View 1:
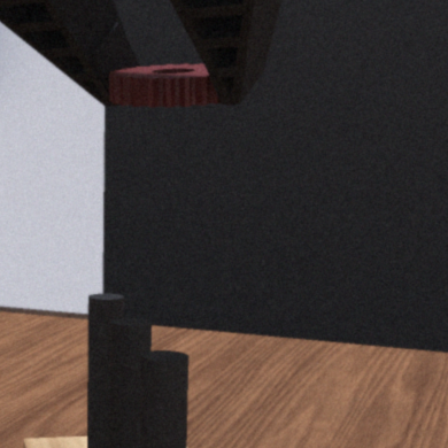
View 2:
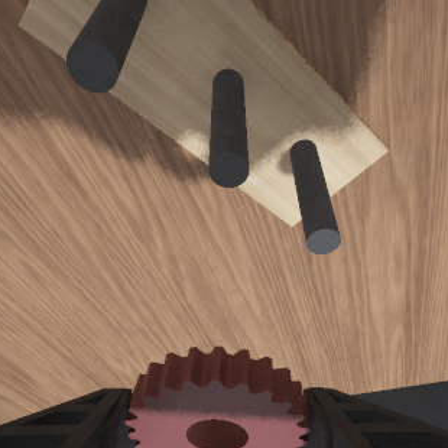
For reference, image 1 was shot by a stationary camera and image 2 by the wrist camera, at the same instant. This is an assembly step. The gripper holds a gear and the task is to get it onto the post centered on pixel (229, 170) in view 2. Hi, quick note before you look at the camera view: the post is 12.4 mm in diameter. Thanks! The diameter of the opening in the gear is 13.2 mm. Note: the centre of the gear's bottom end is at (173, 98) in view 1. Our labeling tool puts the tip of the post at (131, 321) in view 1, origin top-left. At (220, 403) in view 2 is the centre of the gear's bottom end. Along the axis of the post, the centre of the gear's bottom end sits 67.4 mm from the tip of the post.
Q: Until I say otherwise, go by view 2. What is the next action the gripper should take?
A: Swing the gear's rear end 4 degrees to the right and 8 degrees further from the camera, pivoting on its leading end. Move the gear 2.2 mm to the right and 16.4 mm nearer to the camera. Then guide it straight on.
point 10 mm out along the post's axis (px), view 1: (131, 289)
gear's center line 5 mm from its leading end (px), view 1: (173, 81)
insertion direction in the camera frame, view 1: [0.00, 0.99, 0.15]
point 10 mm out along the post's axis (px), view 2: (229, 190)
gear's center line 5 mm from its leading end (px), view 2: (218, 423)
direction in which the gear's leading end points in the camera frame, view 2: [0.04, -0.65, 0.76]
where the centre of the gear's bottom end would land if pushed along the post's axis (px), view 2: (221, 213)
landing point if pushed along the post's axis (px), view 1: (169, 315)

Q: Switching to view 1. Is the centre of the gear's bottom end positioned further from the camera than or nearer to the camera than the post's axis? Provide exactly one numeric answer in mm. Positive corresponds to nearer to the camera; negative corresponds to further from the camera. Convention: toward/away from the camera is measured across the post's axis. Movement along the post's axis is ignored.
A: -11.7
